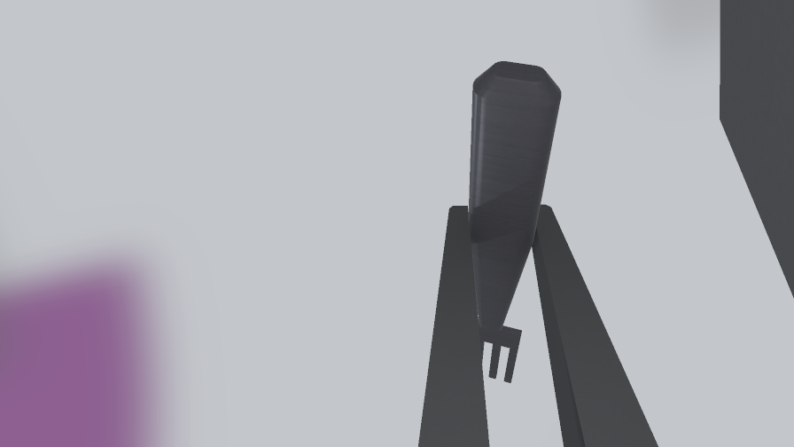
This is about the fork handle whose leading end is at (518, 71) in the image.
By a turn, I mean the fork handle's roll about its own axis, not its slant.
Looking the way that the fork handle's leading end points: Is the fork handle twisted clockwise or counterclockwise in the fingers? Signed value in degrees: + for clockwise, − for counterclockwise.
-16.7
